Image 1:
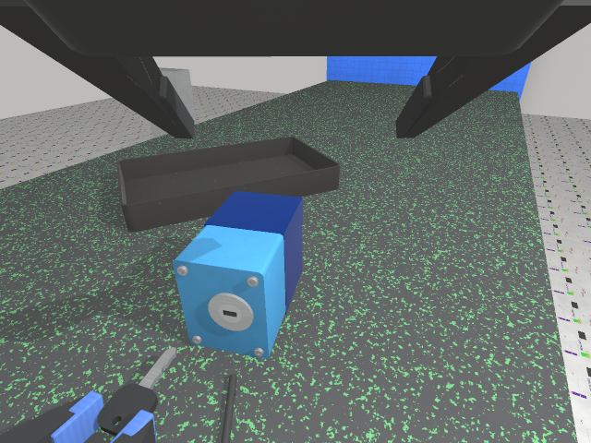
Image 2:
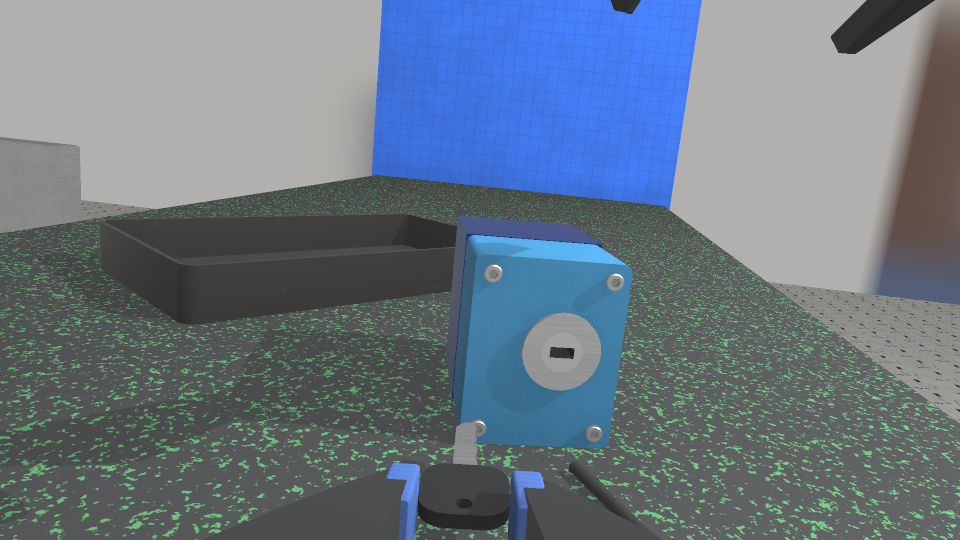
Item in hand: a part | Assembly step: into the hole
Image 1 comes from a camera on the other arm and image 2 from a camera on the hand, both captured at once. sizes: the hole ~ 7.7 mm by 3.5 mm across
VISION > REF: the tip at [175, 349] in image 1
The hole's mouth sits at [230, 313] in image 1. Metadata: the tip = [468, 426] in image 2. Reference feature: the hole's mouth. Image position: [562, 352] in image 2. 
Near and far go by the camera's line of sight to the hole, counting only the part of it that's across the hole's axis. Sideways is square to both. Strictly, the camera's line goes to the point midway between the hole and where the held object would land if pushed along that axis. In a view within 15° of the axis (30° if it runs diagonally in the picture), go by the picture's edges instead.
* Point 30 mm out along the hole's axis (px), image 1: [203, 360]
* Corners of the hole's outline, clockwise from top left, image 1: [222, 310], [236, 312], [237, 317], [223, 314]
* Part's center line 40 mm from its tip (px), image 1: [120, 419]
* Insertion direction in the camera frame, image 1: [0.24, -0.48, 0.84]
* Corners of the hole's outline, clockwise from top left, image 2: [550, 346], [574, 348], [573, 358], [549, 357]
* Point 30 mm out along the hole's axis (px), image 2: [586, 390]
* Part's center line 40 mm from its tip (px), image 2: [463, 506]
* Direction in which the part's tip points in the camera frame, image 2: [0.01, -0.23, 0.97]
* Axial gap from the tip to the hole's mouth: 12.9 mm
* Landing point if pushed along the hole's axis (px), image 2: [465, 408]
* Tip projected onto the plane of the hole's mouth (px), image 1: [186, 331]
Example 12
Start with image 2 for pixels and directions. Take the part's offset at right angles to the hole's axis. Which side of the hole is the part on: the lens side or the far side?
the far side
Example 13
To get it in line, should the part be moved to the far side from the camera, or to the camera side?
To the camera side, 5.6 mm.
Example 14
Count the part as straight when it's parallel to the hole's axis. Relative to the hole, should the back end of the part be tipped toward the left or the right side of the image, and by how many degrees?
Toward the right side, 6 degrees
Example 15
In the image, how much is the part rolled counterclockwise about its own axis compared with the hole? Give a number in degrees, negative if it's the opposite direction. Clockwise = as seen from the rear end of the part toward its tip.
2
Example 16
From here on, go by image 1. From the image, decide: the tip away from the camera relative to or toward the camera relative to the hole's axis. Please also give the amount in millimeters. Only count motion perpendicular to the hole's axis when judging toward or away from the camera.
Away, 31.5 mm
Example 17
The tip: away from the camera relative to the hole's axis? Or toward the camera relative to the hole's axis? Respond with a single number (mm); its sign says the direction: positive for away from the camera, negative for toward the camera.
31.5
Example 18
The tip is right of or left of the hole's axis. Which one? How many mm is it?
Left, 14.9 mm
